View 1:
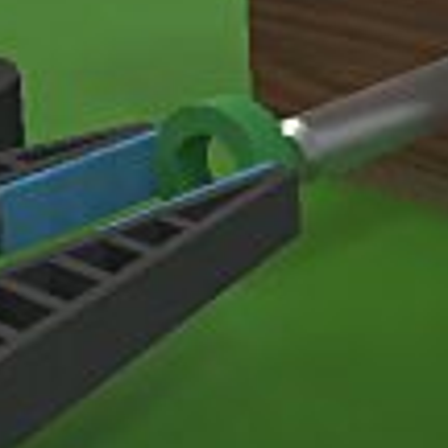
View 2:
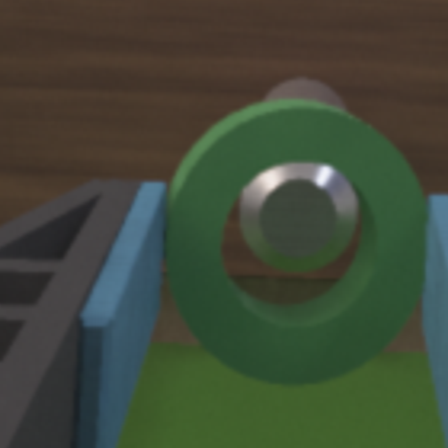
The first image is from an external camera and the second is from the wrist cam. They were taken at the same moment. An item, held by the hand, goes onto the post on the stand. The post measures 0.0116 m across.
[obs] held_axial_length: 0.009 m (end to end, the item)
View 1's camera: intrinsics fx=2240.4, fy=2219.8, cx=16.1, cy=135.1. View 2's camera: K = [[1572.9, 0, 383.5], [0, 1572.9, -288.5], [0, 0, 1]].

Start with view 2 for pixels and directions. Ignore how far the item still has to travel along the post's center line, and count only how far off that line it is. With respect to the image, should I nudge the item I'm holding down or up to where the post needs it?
down
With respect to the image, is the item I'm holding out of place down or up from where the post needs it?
up
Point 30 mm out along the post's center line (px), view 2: (293, 318)
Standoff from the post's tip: 10.6 mm
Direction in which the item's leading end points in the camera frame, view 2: [-0.17, 0.16, 0.97]
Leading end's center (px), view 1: (239, 162)
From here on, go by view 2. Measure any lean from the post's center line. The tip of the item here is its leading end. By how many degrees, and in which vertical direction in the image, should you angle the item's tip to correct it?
6° up
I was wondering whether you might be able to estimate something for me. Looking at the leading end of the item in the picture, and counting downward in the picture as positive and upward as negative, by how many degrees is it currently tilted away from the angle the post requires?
+6°
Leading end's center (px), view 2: (288, 227)
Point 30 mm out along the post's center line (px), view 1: (157, 208)
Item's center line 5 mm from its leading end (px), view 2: (294, 237)
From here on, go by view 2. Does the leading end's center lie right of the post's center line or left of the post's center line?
Left
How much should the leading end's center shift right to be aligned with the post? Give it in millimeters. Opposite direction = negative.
0.8
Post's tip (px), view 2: (298, 217)
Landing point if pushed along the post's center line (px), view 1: (284, 144)
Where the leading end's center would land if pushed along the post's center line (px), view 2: (290, 198)
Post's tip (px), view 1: (288, 155)
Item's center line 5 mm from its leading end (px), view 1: (220, 168)
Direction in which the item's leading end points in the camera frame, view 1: [0.69, -0.20, 0.70]
